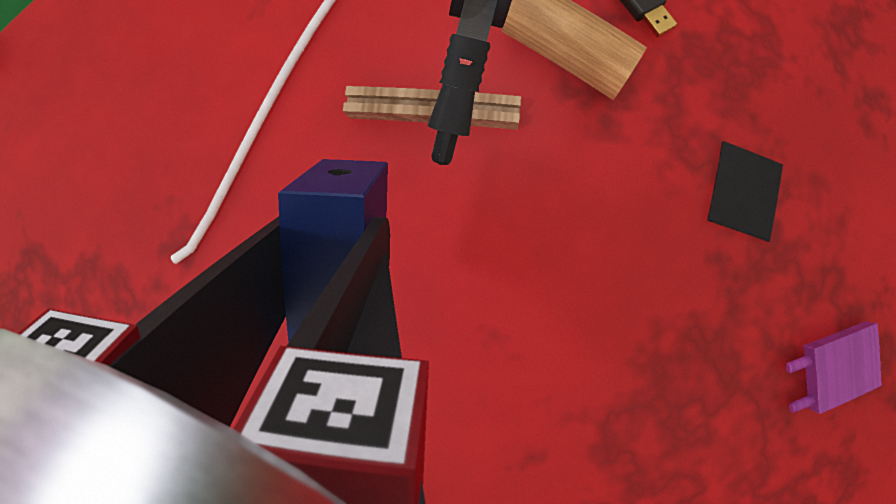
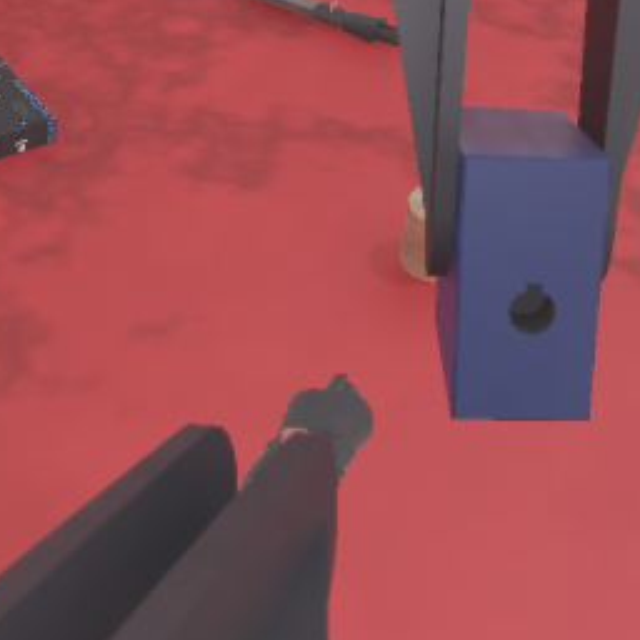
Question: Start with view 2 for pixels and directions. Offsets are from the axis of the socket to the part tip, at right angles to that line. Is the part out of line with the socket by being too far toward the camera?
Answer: No

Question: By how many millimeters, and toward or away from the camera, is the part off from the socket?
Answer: 7.2 mm away from the camera.

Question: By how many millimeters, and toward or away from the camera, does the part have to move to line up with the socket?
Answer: 7.2 mm toward the camera.

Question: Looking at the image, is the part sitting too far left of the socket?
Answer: Yes

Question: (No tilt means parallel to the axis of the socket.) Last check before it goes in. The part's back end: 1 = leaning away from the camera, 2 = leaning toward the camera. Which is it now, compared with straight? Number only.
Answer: 2

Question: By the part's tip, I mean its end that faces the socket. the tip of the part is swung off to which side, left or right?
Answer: right

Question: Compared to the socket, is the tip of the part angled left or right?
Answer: Right.

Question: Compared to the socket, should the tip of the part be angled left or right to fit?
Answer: Left.
